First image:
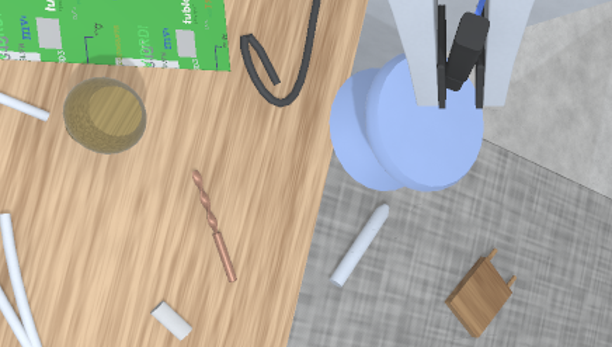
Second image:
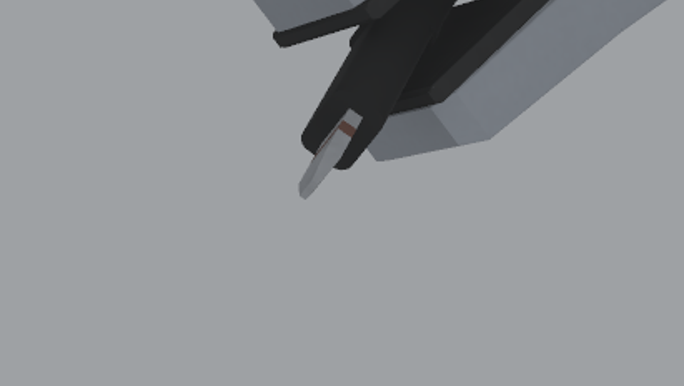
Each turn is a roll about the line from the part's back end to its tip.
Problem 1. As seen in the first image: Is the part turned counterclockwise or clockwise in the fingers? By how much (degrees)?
Clockwise, 19°
